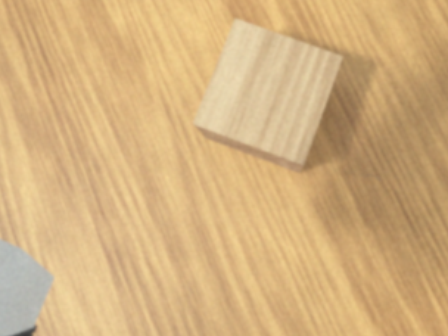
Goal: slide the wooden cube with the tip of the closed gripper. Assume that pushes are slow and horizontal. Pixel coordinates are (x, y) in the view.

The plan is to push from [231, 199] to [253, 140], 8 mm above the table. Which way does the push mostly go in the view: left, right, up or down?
up

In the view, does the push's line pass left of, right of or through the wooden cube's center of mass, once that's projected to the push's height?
Through it

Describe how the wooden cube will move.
It slides along with almost no turn.
